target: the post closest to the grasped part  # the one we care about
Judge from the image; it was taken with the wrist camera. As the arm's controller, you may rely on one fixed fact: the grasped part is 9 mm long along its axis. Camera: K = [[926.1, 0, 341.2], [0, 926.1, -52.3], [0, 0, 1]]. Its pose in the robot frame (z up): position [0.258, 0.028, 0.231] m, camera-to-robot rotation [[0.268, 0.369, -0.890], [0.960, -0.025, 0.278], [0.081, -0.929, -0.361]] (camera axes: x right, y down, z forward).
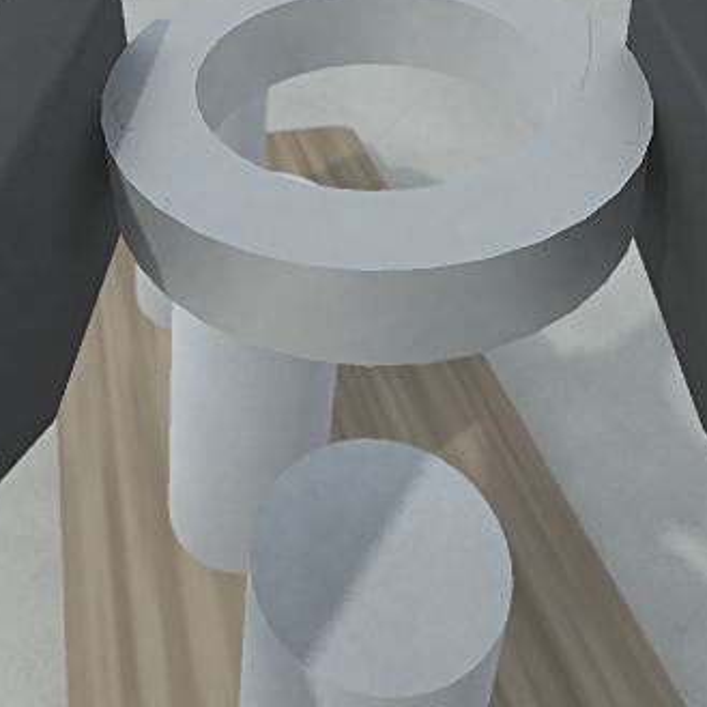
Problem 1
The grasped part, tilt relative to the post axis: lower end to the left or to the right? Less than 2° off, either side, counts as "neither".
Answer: right
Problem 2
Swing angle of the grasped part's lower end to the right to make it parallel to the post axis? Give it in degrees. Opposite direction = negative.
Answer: -5
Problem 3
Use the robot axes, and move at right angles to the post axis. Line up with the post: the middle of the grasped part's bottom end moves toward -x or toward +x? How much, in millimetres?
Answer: +x, 11.1 mm
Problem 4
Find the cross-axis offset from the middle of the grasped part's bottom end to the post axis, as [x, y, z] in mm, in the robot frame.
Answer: [11.1, 0.6, 0.0]
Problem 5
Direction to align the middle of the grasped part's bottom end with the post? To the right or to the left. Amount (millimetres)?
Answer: right, 4.9 mm
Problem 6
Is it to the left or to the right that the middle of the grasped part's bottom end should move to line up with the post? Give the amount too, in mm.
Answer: right, 4.9 mm
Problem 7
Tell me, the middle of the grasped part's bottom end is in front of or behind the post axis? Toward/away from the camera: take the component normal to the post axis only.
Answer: behind
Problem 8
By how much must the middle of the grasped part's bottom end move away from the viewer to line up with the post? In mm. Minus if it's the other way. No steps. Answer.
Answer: -10.0
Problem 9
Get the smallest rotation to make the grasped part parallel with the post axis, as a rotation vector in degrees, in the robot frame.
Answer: [-6, -2, 0]
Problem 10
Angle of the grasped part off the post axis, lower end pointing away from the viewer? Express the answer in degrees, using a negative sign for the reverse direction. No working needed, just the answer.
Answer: 5
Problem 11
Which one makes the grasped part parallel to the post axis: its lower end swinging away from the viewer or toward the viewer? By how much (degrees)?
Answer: toward, 5°
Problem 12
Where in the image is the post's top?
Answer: (380, 551)
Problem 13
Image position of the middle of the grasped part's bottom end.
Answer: (374, 155)
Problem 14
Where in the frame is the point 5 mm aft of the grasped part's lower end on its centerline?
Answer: (374, 109)
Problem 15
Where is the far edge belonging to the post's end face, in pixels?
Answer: (391, 440)
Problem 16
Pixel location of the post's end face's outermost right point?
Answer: (512, 575)
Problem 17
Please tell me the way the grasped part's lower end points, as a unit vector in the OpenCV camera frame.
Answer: [0.02, 0.90, 0.43]
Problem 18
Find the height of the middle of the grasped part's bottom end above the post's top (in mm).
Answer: 35.6 mm
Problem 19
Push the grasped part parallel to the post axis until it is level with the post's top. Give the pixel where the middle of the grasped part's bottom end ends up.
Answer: (342, 449)
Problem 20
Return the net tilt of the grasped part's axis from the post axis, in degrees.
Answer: 7°
